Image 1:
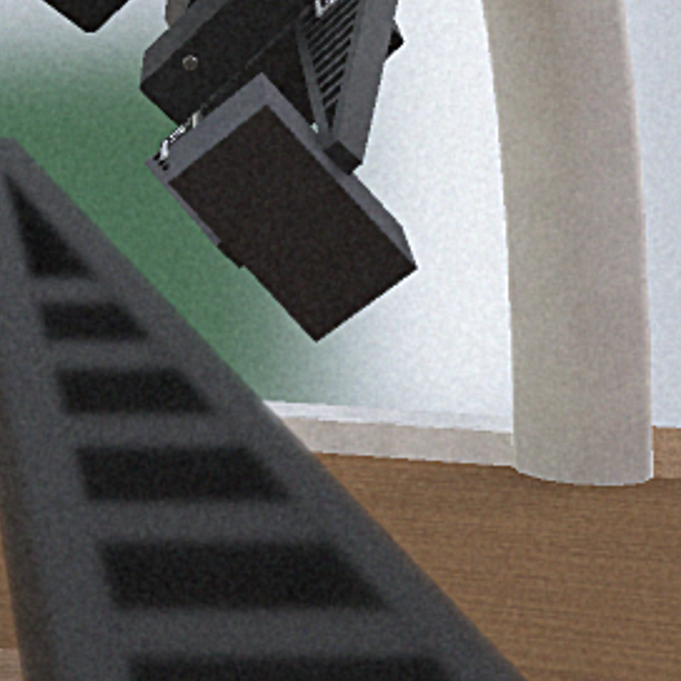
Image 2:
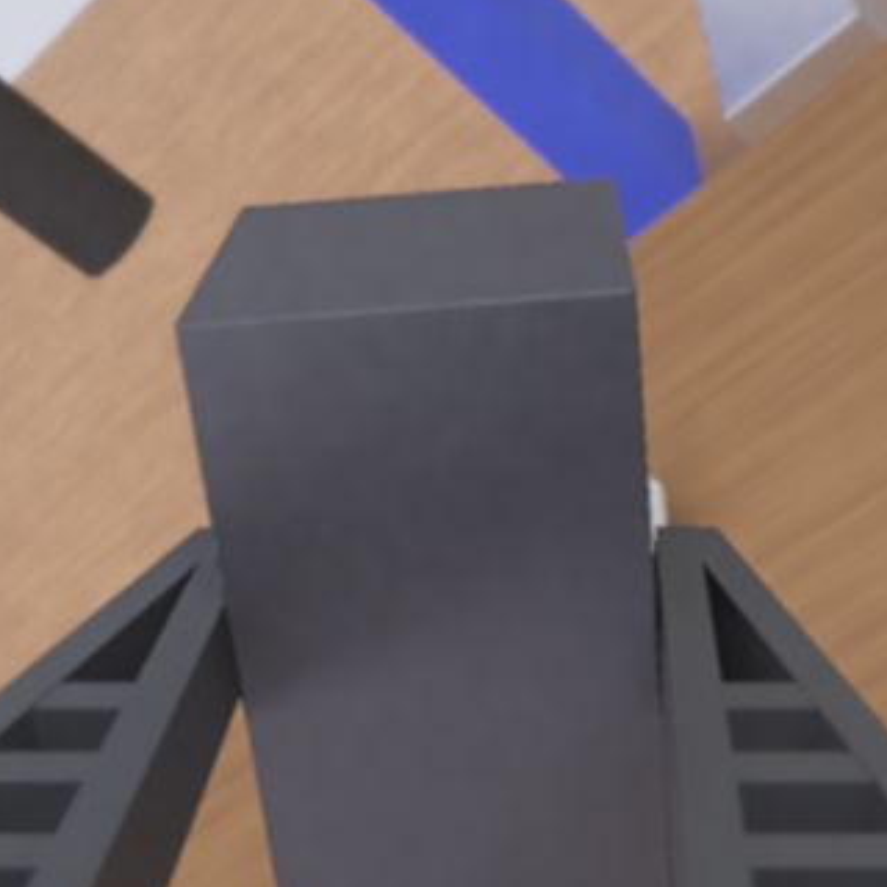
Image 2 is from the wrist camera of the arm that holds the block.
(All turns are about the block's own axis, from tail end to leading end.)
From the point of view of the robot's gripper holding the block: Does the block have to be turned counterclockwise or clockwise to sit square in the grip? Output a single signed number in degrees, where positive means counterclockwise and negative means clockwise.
-4
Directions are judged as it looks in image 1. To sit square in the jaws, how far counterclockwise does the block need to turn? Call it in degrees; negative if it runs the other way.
4
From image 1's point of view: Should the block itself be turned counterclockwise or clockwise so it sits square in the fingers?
Counterclockwise
